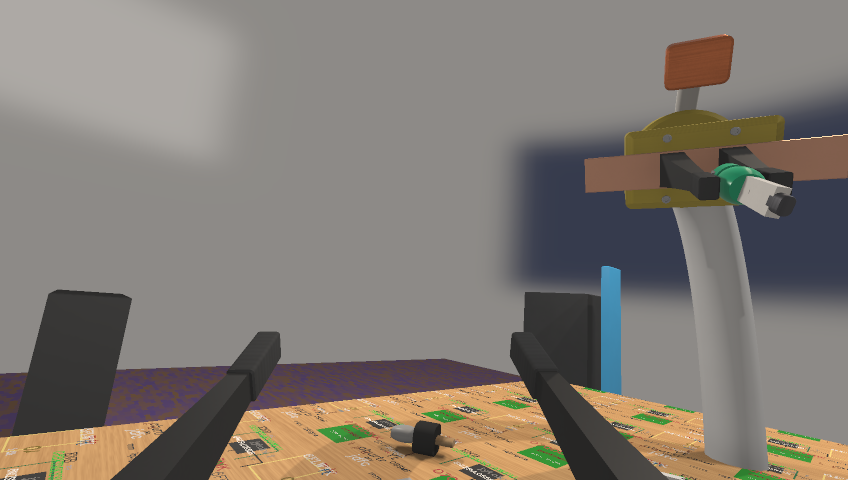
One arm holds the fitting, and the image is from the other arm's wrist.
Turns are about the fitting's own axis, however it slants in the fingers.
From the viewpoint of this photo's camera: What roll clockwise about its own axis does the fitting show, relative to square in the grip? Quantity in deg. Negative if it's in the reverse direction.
+15
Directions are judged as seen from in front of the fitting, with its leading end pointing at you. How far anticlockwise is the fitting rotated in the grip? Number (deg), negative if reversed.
-15
